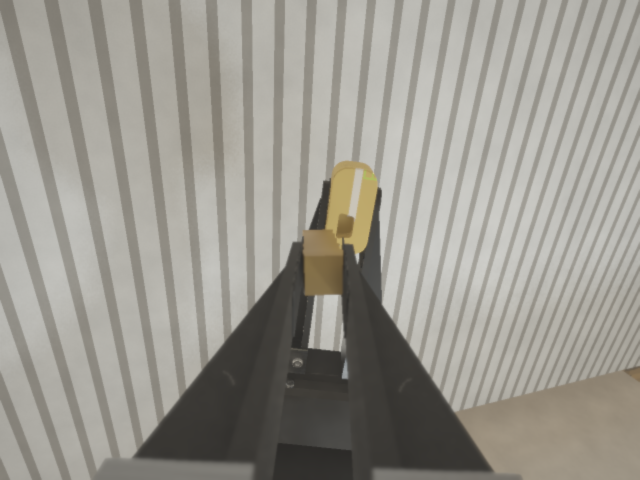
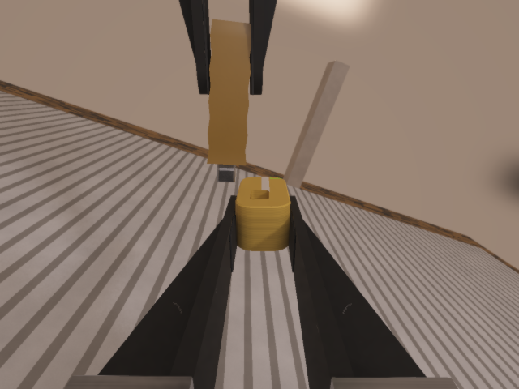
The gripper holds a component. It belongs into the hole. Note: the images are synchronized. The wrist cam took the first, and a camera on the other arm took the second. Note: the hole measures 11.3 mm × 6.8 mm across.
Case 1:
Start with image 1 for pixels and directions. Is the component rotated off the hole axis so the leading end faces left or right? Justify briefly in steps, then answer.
Leading end at (317, 243)
30 mm back along its center line: (320, 261)
If it were straight, that would be at (314, 276)
The difference has a component of 6.8 px right
At about 2.96 px/mm, that's 6.8 / 2.96 = 2.3 mm
Its tail end leans asin(2.3 / 30) = 4° that way, so its leading end points left
Final answer: Left
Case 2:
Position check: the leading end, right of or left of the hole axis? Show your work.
Leading end at (317, 243), hole at (345, 226)
Gap along the axis ≈ 6.7 mm
Pushed straight in, it lands at (317, 237)
Its miss has a component of 27.8 px left
Scale that way ≈ 2.34 px/mm
Offset = 27.8 / 2.34 = 11.9 mm
Final answer: Left
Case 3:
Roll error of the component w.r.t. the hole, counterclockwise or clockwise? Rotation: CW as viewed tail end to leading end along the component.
Counterclockwise
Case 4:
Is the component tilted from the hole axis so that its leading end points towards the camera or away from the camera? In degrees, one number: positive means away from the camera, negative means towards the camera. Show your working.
Leading end at (317, 243)
30 mm back along its center line: (320, 261)
If it were straight, that would be at (314, 276)
The difference has a component of 14.2 px towards the camera
At about 2.66 px/mm, that's 14.2 / 2.66 = 5.3 mm
Its tail end leans asin(5.3 / 30) = 10° that way, so its leading end points away from the camera
Final answer: 10
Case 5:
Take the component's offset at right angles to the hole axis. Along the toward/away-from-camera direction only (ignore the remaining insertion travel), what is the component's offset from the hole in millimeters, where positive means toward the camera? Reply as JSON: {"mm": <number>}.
{"mm": -4.6}
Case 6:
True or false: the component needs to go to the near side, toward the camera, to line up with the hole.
True
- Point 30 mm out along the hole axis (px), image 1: (348, 255)
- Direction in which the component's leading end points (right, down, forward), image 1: [-0.06, -0.23, 0.97]
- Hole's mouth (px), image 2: (259, 194)
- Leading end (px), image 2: (226, 180)
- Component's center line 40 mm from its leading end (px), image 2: (230, 52)
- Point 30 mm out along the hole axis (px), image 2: (259, 106)
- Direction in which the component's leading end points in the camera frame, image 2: [-0.06, 0.99, 0.16]
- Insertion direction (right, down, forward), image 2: [-0.01, 0.94, 0.34]
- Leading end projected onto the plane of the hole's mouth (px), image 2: (226, 200)
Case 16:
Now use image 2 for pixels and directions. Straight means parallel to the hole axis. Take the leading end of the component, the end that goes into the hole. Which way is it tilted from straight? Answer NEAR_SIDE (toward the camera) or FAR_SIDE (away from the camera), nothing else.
NEAR_SIDE
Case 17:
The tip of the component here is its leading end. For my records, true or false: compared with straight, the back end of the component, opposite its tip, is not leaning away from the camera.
False
